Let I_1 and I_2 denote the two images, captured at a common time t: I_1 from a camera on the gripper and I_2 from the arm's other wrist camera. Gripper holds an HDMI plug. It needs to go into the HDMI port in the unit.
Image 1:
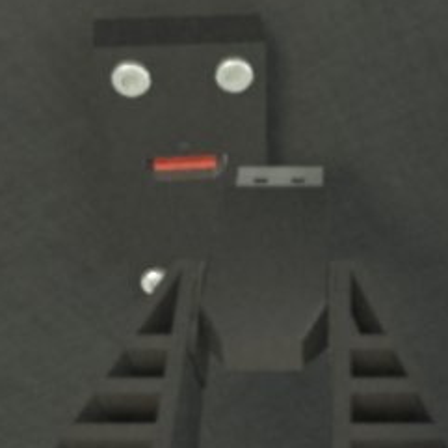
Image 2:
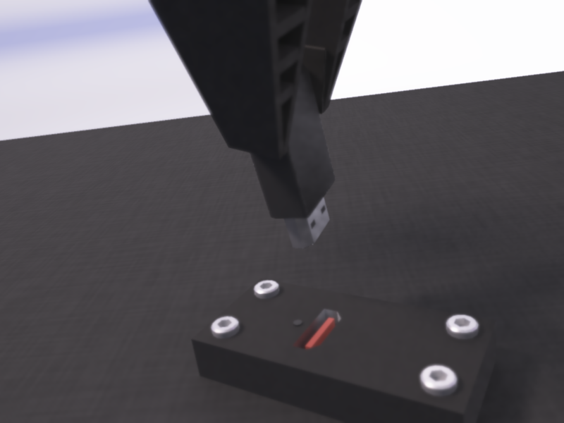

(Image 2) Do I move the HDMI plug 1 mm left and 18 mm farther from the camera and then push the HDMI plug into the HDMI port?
No. That move goes the wrong way. Swing the HDMI plug's back end 8° right and 8° farther from the camera, pivoting on its tip. Twist it 3° clockwise, as seen from its back end. Move the HDMI plug 1 mm left and 18 mm closer to the camera. Then push it straight in.

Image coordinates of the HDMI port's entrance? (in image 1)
(185, 168)

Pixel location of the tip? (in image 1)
(281, 177)

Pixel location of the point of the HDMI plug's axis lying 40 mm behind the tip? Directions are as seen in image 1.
(263, 345)

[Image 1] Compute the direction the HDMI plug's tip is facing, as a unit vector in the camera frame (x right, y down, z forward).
[0.00, -0.65, 0.76]

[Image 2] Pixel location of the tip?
(313, 231)

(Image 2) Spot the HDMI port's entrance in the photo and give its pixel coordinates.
(319, 328)

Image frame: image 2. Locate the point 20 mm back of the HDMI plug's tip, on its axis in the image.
(292, 156)

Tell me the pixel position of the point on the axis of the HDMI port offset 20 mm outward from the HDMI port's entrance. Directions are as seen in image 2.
(309, 244)

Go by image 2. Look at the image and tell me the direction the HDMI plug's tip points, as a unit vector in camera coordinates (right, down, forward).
[0.26, 0.84, 0.47]

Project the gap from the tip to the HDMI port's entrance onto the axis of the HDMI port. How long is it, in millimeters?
15 mm

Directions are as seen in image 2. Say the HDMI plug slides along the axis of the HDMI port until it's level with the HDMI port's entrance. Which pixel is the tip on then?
(320, 286)

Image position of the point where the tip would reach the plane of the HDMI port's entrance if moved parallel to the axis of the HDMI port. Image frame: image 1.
(271, 127)
